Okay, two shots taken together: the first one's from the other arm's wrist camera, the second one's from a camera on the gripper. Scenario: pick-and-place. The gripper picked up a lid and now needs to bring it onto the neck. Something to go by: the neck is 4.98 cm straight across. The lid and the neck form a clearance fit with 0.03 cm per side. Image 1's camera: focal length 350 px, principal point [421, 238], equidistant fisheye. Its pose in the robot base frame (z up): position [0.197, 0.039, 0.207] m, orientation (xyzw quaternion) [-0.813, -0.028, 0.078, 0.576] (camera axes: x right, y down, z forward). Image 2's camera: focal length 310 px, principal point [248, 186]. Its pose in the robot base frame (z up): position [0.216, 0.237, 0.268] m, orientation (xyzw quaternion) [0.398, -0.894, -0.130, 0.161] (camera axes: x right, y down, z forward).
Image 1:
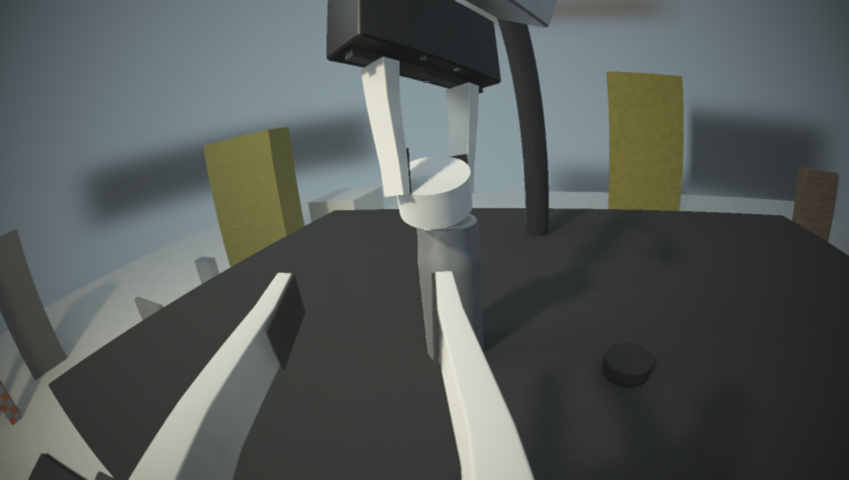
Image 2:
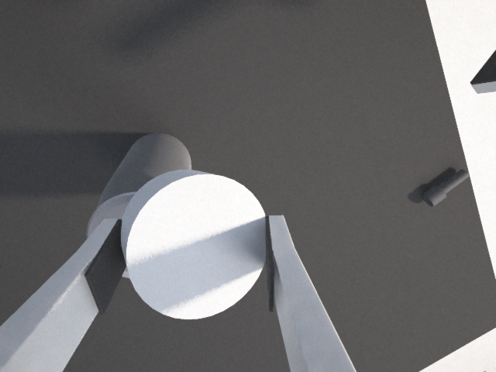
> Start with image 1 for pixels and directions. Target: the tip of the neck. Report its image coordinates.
[446, 220]
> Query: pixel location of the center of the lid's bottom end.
[436, 206]
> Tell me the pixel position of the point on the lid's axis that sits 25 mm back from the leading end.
[431, 177]
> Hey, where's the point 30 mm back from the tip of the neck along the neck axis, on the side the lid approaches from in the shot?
[443, 183]
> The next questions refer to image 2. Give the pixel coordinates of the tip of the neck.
[140, 238]
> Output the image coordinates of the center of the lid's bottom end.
[185, 229]
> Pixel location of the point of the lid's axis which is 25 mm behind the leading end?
[202, 245]
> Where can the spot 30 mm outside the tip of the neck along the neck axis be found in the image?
[130, 277]
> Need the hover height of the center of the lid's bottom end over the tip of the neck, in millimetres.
18.2 mm
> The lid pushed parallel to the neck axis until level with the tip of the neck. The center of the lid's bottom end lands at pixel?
[185, 211]
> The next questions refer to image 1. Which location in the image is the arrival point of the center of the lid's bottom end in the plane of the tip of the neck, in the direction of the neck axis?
[438, 230]
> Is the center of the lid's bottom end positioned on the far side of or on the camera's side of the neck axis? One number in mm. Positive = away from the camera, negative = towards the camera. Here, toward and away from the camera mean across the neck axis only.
-25.2
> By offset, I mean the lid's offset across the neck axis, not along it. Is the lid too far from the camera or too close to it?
Too close to the camera, by 25.2 mm.
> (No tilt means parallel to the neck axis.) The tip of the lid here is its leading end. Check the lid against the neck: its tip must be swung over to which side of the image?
Left
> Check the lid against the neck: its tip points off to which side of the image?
Right
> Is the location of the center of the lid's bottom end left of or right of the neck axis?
left
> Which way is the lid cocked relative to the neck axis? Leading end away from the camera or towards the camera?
away
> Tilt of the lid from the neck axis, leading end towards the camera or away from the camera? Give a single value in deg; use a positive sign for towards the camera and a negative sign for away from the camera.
-21
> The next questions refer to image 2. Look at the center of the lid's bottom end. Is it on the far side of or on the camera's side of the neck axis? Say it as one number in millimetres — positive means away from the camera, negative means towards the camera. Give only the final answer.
-17.6
